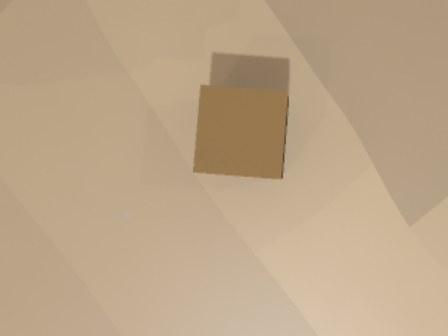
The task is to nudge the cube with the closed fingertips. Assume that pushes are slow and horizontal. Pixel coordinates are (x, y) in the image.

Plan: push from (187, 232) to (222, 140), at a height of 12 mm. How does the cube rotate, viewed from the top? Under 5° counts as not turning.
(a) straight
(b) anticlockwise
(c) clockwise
c
